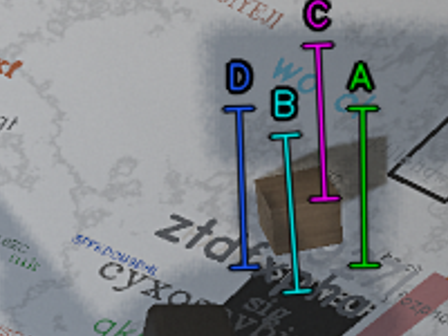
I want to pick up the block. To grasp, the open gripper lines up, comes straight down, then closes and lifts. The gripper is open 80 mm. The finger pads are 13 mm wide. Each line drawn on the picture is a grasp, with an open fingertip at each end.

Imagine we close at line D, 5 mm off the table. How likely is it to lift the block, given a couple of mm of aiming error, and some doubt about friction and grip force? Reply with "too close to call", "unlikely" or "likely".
unlikely
